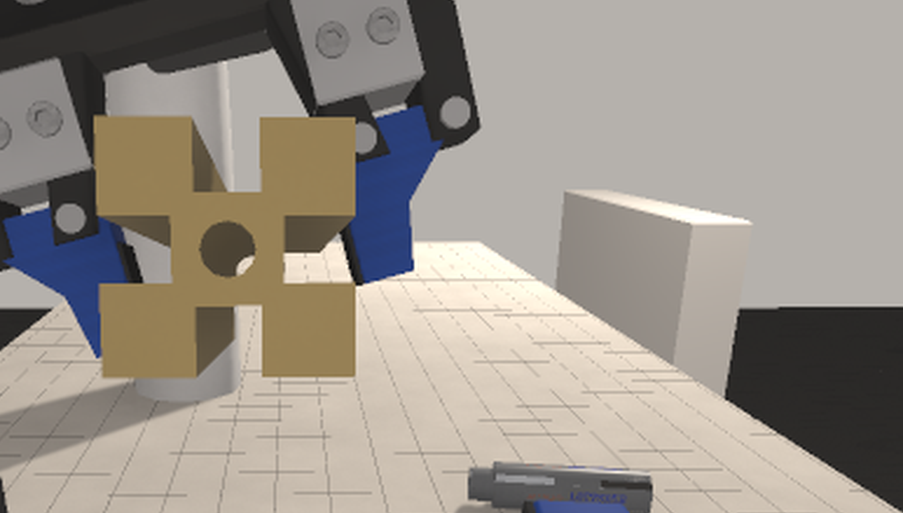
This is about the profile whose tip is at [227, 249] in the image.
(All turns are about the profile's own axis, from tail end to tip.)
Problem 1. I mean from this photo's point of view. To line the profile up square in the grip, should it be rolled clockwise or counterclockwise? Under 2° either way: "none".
counterclockwise

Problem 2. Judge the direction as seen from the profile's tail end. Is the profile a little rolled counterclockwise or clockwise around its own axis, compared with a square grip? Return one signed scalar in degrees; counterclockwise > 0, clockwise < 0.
15

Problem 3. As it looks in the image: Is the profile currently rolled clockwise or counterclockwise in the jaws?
clockwise
